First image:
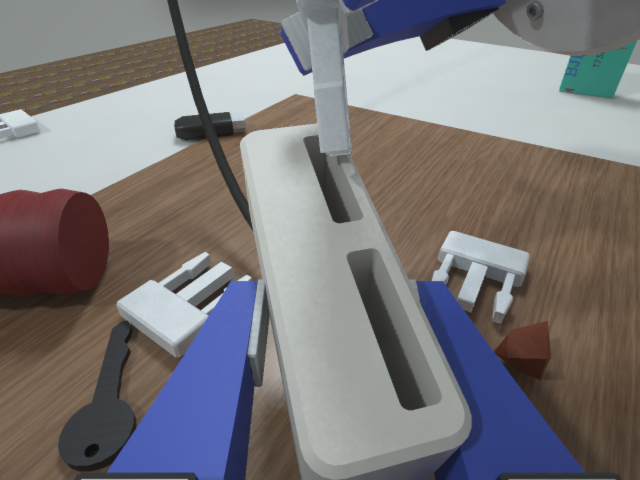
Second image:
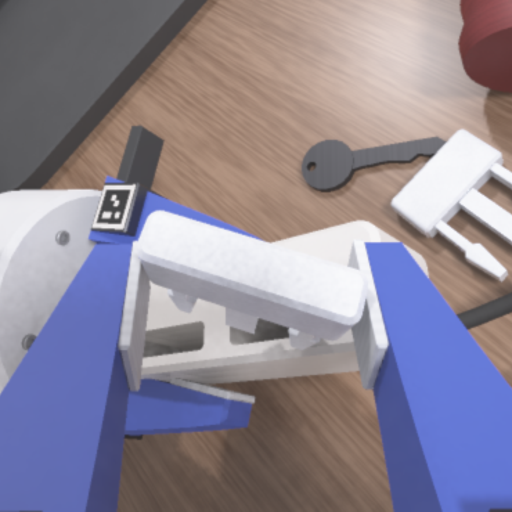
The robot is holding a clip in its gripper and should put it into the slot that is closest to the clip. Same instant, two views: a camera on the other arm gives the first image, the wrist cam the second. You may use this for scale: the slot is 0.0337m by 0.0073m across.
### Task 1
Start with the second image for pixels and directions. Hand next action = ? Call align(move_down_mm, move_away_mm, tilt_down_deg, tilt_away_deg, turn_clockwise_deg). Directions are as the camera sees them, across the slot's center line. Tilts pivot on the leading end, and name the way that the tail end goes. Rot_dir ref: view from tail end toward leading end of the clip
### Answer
align(-1.9, -4.4, 11, 39, -17)
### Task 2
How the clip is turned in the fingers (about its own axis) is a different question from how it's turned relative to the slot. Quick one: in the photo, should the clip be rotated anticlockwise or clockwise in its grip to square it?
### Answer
It should be rotated anticlockwise in its grip.
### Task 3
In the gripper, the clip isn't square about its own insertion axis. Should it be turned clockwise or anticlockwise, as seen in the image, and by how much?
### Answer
anticlockwise, 18°
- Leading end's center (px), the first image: (338, 153)
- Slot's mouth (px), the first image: (330, 174)
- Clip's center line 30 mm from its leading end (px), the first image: (325, 10)
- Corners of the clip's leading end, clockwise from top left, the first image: (320, 152), (349, 149), (352, 154), (330, 156)
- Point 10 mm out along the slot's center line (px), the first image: (332, 140)
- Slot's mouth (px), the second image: (286, 321)
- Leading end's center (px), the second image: (243, 317)
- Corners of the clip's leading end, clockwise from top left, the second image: (185, 285), (310, 325), (303, 350), (177, 309)
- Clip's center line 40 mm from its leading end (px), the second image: (250, 267)
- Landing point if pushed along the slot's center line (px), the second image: (269, 325)
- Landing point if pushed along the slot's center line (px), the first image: (336, 186)
